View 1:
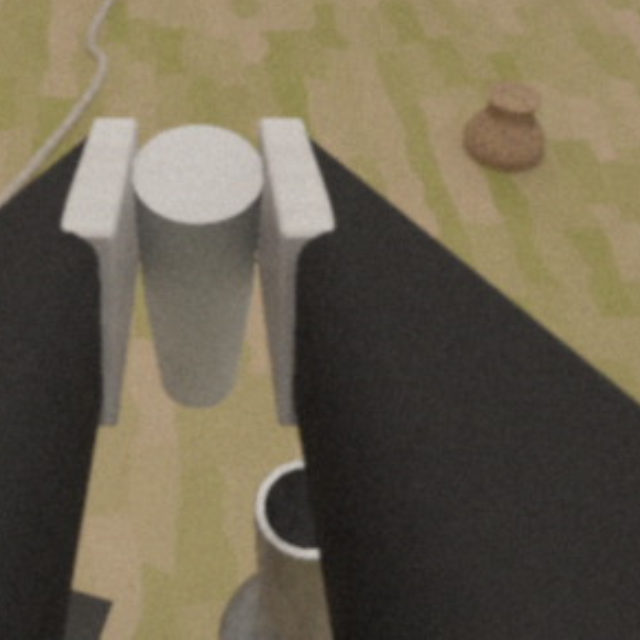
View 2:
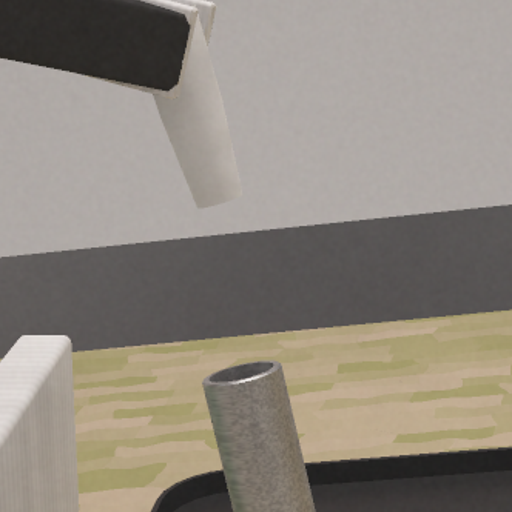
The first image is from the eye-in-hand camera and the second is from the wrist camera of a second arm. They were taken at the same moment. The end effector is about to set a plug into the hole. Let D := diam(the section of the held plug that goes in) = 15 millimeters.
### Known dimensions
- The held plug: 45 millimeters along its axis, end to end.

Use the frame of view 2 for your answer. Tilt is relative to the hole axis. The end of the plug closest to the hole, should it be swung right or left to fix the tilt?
It should be swung left.
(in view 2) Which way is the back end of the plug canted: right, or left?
It's canted left.
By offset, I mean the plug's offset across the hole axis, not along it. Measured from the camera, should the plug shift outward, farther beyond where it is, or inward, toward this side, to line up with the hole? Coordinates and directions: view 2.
Inward
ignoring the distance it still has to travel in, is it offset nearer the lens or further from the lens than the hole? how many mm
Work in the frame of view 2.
further from the lens, 16 mm
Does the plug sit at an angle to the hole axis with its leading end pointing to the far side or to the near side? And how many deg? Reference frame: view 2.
2.4° to the far side
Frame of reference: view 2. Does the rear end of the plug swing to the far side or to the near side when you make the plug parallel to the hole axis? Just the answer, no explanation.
Far side
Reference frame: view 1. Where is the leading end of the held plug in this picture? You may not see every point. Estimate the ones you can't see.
(197, 375)
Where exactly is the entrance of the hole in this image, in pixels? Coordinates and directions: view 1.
(308, 507)
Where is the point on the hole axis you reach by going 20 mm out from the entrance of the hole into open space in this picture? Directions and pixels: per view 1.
(309, 442)
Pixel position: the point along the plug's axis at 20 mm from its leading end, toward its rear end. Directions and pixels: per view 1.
(197, 295)
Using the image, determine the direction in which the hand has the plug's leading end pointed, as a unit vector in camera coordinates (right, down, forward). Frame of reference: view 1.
[0.00, 0.71, 0.71]
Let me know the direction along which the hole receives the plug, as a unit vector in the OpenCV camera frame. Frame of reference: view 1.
[0.06, 0.75, 0.66]
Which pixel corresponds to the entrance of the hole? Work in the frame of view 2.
(241, 372)
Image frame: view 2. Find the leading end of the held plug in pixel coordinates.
(219, 201)
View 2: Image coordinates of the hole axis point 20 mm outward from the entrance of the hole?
(221, 288)
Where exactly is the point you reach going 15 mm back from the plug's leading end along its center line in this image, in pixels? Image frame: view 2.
(201, 140)
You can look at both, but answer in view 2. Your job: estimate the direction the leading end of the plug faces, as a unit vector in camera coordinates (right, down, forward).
[0.28, 0.93, 0.23]
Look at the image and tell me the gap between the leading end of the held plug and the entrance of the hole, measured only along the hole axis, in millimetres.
38
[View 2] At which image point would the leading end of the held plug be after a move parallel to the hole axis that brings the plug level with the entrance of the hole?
(256, 354)
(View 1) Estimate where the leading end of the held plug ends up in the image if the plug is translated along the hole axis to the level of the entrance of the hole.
(210, 507)
